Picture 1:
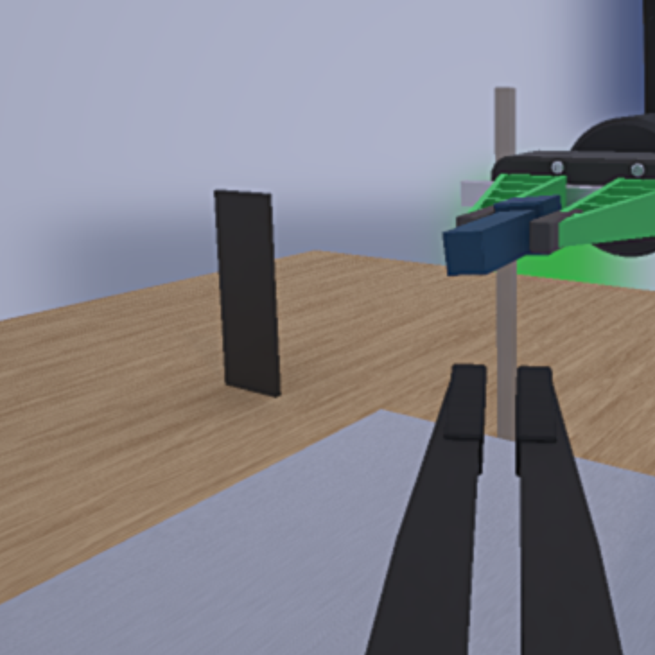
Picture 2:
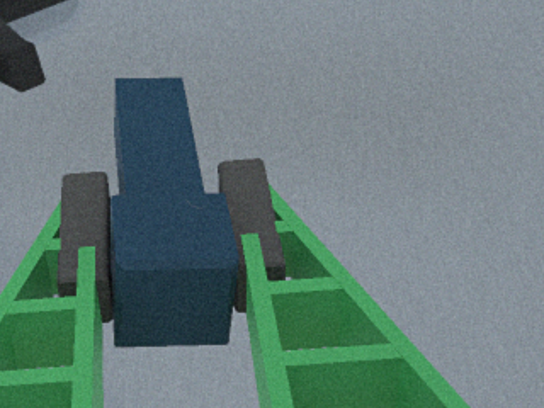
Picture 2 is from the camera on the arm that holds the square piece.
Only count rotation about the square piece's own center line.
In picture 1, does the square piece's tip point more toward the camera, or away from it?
toward
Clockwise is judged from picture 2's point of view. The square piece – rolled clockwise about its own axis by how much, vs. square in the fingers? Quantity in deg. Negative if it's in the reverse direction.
+6
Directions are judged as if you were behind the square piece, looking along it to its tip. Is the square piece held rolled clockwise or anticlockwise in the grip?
clockwise
